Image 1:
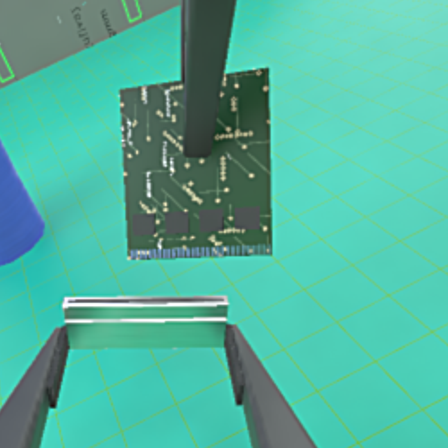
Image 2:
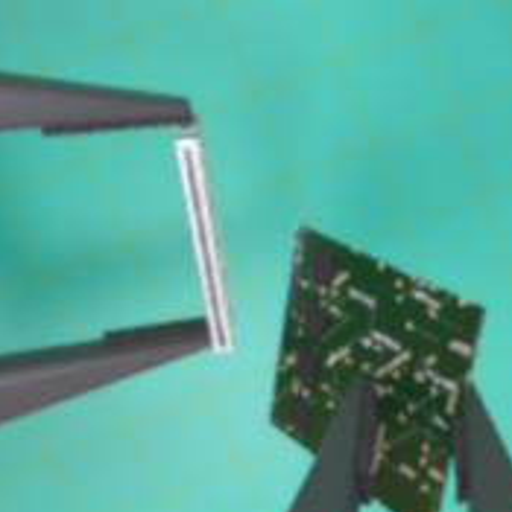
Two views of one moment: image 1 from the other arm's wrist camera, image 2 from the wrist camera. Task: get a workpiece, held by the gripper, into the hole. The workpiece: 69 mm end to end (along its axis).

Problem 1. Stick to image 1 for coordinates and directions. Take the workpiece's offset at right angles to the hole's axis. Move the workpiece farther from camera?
No
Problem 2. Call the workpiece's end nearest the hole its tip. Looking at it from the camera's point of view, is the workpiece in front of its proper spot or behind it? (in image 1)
behind
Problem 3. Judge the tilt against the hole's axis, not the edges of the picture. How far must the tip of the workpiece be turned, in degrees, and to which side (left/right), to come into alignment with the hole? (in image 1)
3 degrees, left
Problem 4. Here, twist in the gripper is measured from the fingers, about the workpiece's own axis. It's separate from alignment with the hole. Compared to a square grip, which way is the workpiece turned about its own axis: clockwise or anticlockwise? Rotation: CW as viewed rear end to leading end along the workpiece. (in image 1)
clockwise
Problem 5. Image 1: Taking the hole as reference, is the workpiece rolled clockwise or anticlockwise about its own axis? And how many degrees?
18° clockwise
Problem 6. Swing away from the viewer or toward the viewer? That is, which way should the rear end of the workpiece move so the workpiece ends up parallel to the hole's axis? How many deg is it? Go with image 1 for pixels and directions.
33° toward
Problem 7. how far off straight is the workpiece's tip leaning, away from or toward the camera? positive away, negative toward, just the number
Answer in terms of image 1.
-33°
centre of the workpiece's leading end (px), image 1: [197, 257]
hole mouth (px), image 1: [145, 300]
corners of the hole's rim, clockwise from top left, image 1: [69, 299], [221, 297], [222, 301], [68, 303]
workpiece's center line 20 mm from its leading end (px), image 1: [195, 207]
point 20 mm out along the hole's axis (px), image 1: [144, 256]
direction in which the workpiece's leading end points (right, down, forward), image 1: [0.04, 0.99, 0.11]
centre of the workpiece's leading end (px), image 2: [284, 326]
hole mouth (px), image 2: [206, 254]
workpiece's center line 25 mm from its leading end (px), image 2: [339, 359]
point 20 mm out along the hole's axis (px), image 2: [202, 289]
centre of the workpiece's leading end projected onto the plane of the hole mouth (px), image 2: [283, 314]
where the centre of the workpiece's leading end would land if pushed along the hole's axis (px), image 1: [196, 272]
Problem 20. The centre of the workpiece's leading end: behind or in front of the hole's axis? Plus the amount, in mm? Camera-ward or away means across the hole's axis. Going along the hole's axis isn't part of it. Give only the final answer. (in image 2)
17.8 mm behind
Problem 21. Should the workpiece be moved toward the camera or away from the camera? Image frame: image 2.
toward the camera
